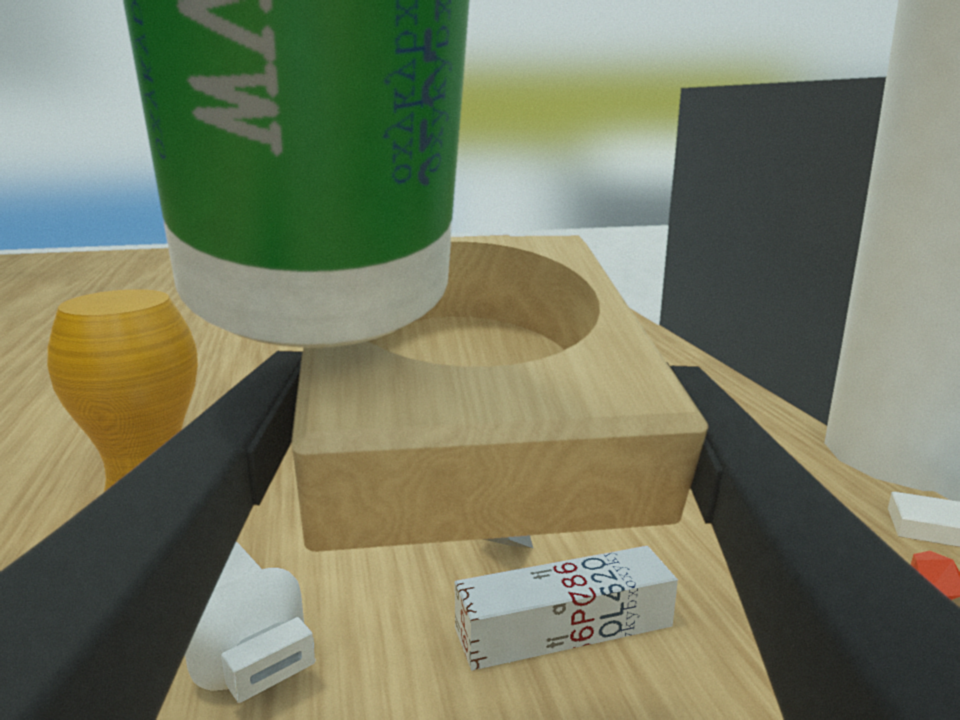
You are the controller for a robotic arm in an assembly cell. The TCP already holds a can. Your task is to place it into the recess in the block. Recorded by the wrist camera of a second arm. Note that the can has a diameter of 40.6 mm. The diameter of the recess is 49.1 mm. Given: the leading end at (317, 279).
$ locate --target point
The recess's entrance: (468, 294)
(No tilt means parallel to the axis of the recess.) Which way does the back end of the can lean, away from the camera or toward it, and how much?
Toward the camera, 3 degrees.

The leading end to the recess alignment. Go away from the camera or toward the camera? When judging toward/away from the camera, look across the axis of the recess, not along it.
away

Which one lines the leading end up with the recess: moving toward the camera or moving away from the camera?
away

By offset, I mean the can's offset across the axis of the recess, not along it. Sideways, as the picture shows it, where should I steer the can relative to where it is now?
Further right

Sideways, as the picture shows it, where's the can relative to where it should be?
Too far left

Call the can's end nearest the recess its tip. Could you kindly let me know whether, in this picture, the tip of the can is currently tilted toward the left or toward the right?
The tip is tilted toward the left.

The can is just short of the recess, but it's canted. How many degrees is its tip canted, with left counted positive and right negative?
+2°
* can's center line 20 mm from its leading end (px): (311, 154)
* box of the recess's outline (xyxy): [336, 241, 599, 366]
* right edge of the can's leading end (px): (434, 283)
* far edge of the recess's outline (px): (458, 241)
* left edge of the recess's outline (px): (335, 294)
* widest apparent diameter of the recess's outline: 263 px
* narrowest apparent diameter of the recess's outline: 124 px
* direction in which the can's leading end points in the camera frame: [-0.09, 0.81, 0.58]
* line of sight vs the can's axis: 60 degrees
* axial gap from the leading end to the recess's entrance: 11 mm
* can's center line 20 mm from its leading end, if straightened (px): (306, 151)
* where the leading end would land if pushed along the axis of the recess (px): (322, 339)
